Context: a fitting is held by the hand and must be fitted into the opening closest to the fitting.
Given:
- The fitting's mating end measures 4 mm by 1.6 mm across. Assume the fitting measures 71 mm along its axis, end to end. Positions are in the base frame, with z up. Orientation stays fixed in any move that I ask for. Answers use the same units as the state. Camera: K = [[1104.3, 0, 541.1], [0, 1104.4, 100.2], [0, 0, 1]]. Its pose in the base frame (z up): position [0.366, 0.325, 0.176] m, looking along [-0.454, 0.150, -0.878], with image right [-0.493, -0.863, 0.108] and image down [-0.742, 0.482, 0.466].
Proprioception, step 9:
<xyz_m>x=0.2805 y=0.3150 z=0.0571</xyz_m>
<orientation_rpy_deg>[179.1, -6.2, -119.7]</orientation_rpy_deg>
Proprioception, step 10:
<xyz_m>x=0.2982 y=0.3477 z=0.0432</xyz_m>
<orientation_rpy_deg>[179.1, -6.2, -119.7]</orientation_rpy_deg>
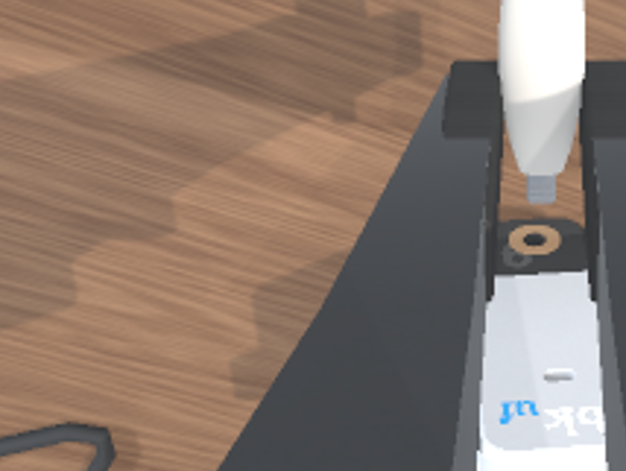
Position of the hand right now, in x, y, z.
x=0.2982 y=0.3477 z=0.0432
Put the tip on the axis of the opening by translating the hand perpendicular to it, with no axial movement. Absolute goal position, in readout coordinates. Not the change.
x=0.2970 y=0.3456 z=0.0457
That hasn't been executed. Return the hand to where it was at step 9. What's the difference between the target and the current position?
x=-0.0177 y=-0.0327 z=0.0139
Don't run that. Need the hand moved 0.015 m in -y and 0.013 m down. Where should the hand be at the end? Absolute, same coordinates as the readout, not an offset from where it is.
x=0.2982 y=0.3327 z=0.0302
